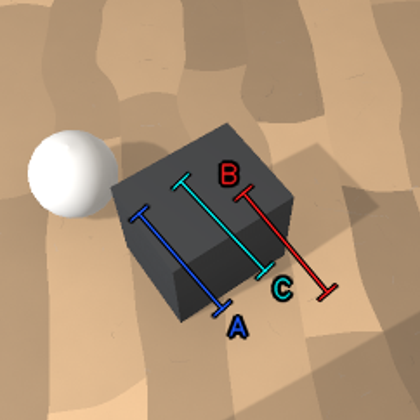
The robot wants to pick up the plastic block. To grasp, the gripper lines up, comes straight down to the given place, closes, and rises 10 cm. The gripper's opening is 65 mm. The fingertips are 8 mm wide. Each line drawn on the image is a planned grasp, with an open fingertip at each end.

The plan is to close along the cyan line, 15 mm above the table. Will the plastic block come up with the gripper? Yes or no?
Yes
